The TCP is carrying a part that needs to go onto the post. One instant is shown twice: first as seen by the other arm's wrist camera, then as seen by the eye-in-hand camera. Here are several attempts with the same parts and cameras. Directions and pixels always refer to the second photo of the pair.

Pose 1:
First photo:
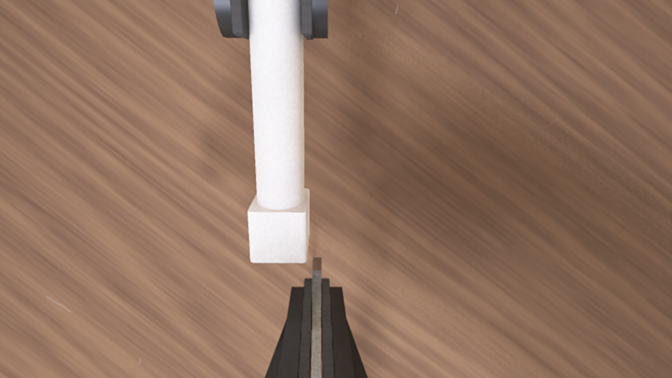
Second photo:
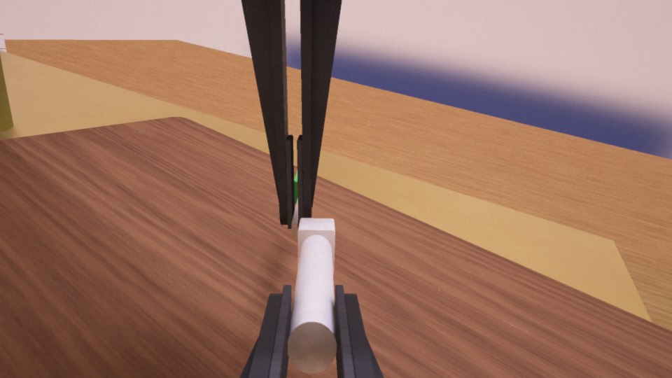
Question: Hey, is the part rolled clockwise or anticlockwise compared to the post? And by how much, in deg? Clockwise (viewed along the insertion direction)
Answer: 0°
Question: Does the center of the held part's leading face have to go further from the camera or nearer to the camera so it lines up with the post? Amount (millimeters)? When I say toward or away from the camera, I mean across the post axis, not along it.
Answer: 0.9 mm nearer
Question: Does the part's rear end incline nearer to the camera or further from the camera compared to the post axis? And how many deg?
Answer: 0°
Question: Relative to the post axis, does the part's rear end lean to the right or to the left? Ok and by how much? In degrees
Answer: 0°
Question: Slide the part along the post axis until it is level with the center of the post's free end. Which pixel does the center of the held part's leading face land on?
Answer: [316, 235]

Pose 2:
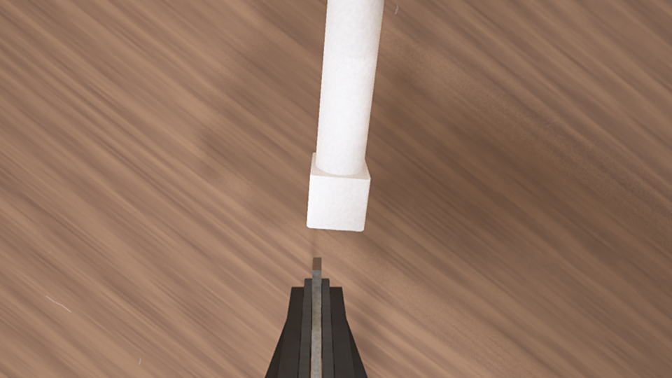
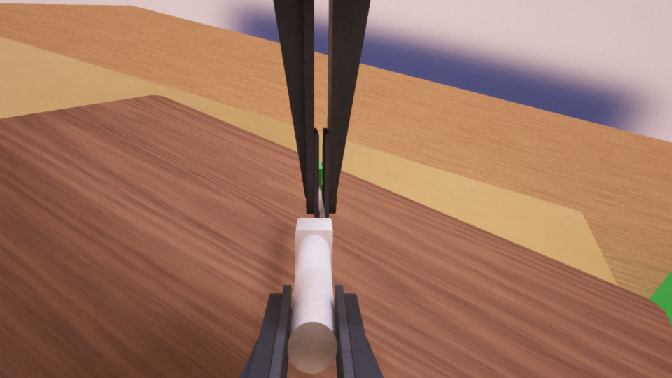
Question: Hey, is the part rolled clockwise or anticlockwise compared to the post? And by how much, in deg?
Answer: 0°
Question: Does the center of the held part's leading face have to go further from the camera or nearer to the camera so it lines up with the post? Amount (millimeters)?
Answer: 1.5 mm nearer
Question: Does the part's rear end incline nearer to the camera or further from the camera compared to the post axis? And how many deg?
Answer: 4° nearer
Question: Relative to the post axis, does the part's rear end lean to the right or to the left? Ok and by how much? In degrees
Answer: 3° left
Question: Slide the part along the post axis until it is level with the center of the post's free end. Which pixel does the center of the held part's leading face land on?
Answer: [312, 225]

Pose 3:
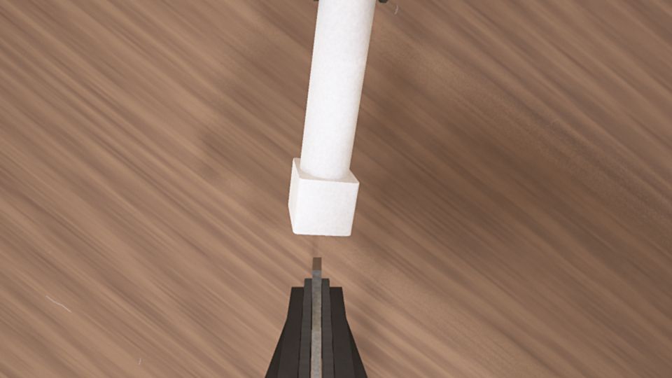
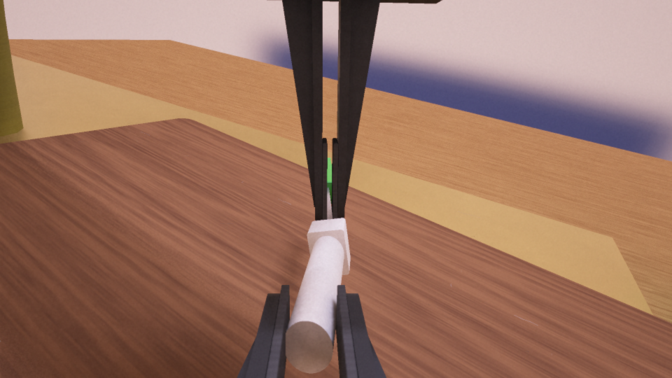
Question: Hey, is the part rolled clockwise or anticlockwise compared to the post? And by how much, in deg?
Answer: 9° anticlockwise
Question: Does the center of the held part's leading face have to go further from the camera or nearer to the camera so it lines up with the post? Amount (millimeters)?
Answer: 0.0 mm
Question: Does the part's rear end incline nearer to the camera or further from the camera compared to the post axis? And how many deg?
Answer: 1° nearer
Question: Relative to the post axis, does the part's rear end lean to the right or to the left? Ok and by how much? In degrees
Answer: 7° left
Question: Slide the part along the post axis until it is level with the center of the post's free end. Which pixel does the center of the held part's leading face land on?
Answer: [330, 229]
